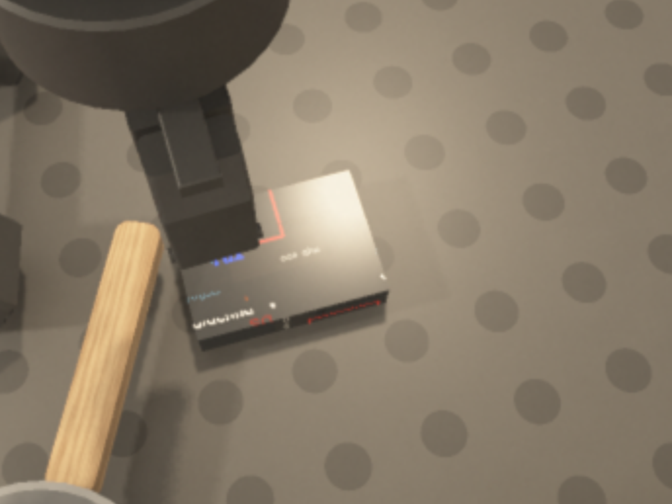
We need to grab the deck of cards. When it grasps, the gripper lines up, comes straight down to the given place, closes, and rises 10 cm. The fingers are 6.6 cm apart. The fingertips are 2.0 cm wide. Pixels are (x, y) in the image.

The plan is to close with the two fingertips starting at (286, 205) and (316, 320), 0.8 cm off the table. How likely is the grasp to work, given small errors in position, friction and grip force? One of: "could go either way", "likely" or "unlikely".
unlikely
